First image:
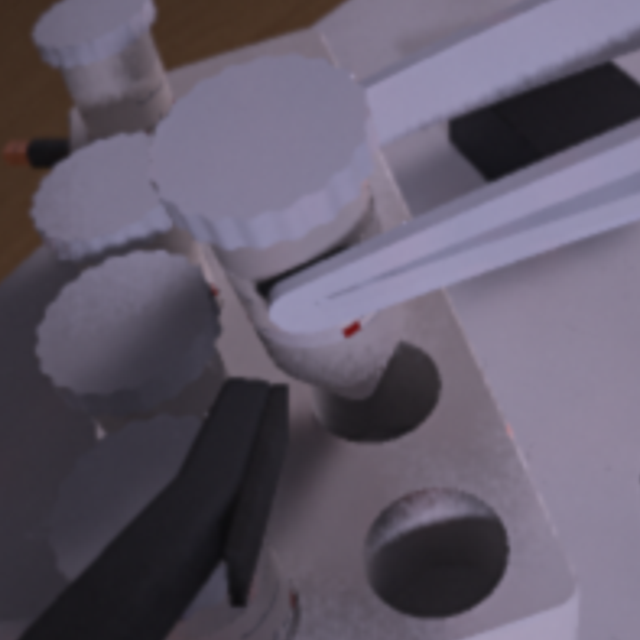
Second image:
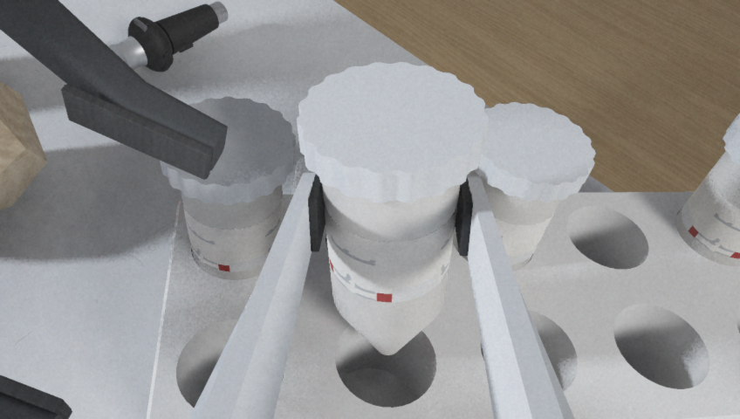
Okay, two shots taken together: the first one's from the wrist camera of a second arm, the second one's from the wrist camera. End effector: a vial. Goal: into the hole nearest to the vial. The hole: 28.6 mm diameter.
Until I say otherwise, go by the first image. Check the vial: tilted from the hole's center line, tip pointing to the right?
yes
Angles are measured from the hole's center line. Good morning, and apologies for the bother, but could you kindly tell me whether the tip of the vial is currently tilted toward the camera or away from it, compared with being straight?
Away
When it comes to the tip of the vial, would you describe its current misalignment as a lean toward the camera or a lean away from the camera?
Away
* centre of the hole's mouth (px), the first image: (375, 388)
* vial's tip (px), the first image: (359, 385)
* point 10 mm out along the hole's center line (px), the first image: (368, 360)
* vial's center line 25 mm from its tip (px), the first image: (333, 322)
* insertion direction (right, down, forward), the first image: [0.13, 0.57, 0.81]
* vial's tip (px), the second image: (387, 344)
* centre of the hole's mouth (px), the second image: (386, 357)
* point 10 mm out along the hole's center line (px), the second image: (390, 339)
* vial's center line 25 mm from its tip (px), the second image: (388, 289)
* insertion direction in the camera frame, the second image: [-0.10, 0.66, 0.74]
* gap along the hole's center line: 2.0 mm
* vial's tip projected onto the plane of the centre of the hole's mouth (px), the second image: (386, 347)
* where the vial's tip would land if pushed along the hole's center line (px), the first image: (361, 391)
